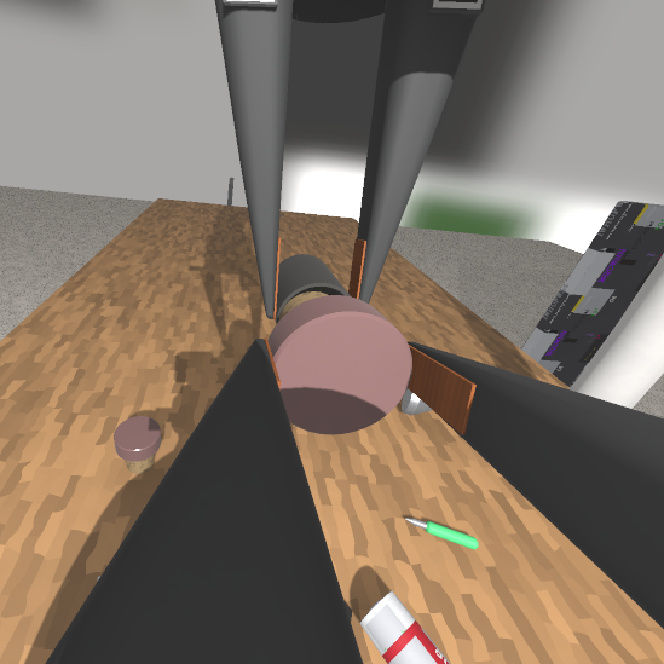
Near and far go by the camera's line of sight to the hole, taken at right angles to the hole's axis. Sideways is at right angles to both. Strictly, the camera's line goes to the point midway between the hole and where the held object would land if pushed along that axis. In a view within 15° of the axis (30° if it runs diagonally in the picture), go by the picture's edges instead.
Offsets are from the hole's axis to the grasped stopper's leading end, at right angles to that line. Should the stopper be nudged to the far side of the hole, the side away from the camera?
Yes

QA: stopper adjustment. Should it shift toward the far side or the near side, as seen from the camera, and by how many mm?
Far side, 1 mm

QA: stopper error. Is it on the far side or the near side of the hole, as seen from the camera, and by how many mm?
Near side, 1 mm

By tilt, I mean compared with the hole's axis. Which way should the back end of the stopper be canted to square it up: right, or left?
It should be canted left.

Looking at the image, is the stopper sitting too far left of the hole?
Yes

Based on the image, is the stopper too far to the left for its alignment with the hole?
Yes

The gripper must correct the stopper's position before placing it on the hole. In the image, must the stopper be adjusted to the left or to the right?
To the right
